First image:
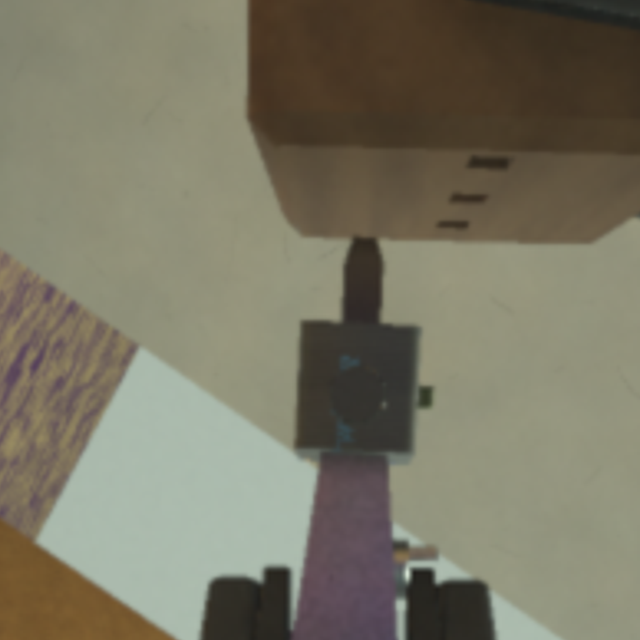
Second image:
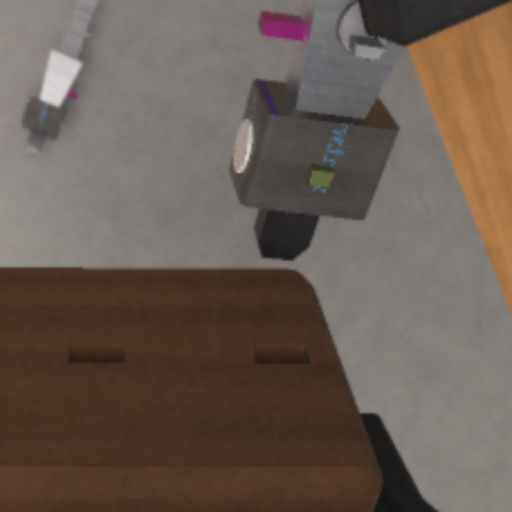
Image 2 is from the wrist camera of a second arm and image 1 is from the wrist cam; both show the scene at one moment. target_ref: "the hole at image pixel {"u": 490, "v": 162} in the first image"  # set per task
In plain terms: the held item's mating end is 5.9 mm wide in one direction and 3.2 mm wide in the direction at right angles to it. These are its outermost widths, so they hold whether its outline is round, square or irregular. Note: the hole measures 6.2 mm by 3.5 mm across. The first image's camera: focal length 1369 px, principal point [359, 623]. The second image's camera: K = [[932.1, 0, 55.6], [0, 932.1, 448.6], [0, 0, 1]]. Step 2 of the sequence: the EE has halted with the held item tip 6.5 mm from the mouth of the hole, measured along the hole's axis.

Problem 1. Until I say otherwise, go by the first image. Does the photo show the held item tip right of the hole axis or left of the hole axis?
Left
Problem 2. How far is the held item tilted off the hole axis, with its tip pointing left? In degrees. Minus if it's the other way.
-1.2
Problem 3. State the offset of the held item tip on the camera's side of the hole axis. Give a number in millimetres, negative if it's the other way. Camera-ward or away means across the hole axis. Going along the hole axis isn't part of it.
+1
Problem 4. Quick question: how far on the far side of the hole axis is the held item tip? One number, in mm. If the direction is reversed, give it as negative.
-1
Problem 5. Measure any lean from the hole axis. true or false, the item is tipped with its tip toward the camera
false
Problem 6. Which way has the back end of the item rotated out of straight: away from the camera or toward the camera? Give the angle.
Toward the camera, 6.9°
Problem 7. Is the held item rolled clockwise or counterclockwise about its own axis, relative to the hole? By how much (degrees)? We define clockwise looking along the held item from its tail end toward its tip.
0.0°
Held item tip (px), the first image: [365, 242]
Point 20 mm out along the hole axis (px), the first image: [480, 410]
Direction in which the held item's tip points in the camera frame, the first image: [0.05, -1.00, -0.05]
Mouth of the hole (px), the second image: [280, 353]
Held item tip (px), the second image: [275, 254]
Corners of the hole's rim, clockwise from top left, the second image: [250, 344], [304, 344], [311, 363], [255, 363]
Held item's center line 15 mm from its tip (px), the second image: [316, 128]
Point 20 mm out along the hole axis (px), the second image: [316, 189]
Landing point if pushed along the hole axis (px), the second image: [266, 302]
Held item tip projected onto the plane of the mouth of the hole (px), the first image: [366, 159]
